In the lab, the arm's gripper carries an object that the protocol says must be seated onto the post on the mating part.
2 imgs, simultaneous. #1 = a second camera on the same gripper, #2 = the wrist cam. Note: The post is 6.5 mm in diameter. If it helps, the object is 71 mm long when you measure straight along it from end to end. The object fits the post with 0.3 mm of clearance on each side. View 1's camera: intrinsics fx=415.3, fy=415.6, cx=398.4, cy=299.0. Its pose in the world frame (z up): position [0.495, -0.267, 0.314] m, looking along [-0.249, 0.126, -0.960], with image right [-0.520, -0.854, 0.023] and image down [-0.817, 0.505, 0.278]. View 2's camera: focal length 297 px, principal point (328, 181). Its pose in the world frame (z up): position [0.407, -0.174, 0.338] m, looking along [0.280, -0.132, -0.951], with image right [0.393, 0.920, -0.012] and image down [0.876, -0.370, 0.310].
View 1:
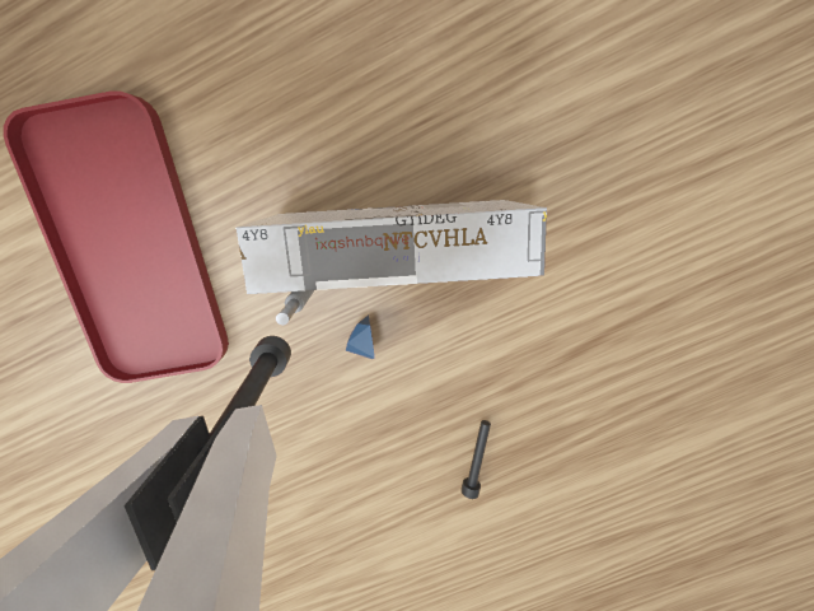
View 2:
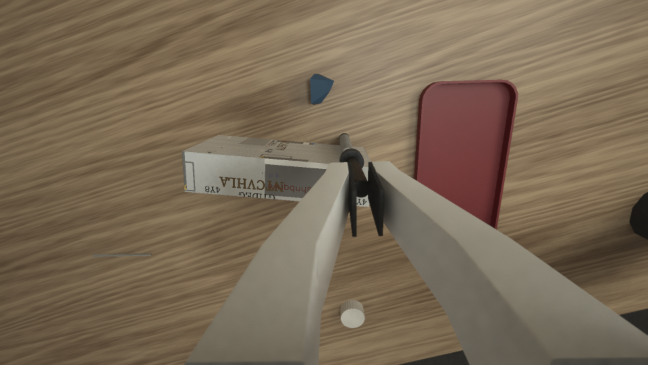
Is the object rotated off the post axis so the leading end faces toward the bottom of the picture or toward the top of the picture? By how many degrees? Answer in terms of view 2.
down, 2.7 degrees
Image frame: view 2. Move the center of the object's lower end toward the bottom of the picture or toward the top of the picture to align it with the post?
down
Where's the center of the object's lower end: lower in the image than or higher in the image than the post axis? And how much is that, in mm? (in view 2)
higher, 7.6 mm
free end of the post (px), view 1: (282, 319)
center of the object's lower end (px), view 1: (273, 351)
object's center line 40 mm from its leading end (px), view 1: (245, 398)
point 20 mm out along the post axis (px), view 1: (271, 332)
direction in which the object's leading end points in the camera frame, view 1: [-0.02, -0.32, 0.95]
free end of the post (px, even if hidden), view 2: (349, 161)
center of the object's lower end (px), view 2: (351, 159)
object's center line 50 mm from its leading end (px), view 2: (357, 177)
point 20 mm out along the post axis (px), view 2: (350, 168)
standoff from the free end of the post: 24.3 mm
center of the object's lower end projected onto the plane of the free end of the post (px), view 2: (349, 152)
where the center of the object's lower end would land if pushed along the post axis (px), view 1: (286, 332)
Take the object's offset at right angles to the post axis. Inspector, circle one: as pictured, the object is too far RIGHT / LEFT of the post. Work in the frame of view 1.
Right
